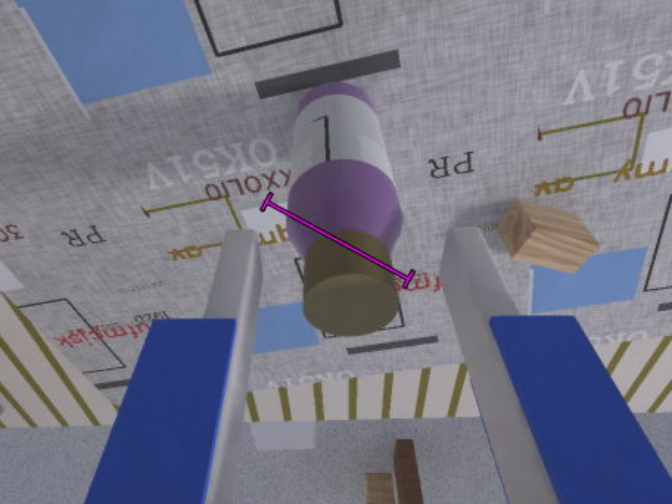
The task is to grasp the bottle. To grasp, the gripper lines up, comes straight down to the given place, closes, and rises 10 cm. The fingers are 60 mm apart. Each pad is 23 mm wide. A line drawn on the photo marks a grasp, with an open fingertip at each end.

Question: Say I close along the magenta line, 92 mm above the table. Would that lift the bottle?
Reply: Yes
